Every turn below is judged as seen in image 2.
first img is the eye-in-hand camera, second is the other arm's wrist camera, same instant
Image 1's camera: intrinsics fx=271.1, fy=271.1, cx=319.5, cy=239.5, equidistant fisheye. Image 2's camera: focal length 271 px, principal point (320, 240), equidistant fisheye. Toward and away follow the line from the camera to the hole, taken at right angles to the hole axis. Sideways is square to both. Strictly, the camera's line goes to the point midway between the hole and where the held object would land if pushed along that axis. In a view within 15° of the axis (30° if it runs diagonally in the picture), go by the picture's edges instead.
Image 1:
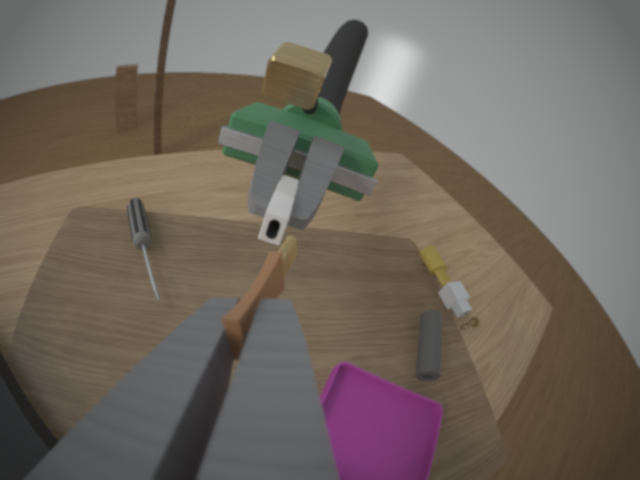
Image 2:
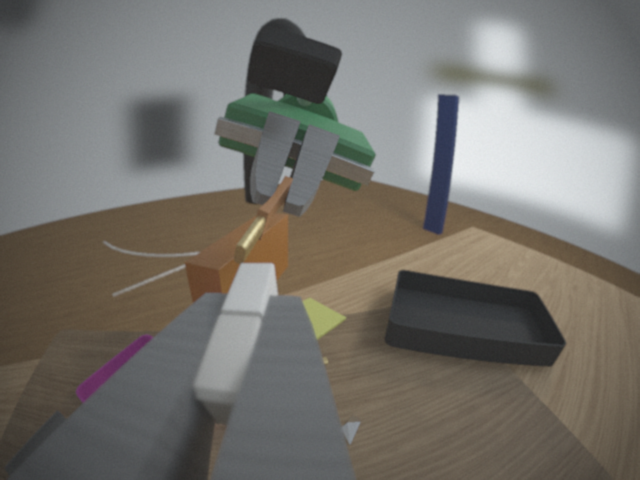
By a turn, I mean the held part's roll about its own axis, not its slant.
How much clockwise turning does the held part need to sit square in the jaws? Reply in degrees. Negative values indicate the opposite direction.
0.3

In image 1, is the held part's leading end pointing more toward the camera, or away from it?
Away

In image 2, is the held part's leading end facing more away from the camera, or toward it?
Toward
